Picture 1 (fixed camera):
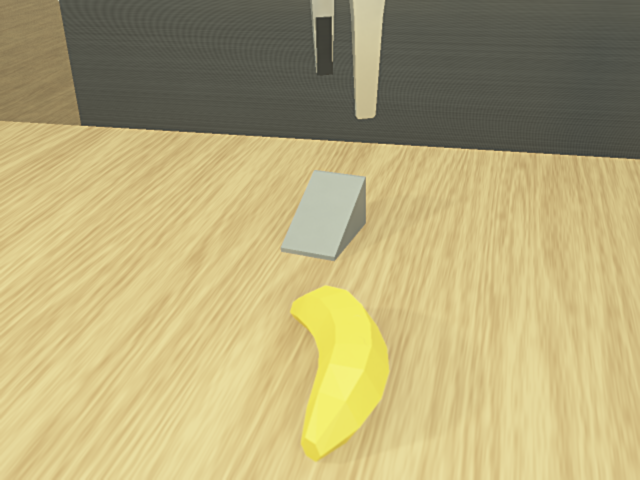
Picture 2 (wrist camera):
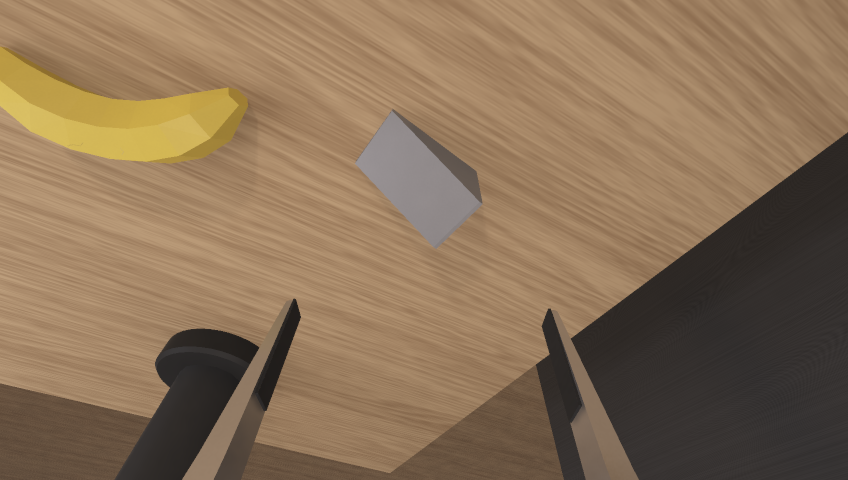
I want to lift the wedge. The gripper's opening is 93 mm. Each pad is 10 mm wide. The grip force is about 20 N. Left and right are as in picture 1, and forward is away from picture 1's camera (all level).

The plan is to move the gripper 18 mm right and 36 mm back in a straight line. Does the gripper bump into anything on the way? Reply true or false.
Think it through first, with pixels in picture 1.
Path of the gripper's tip: [343, 94] to [377, 111]
Height above the table: 91 mm to 91 mm
Nothing is in the way.
Answer: false
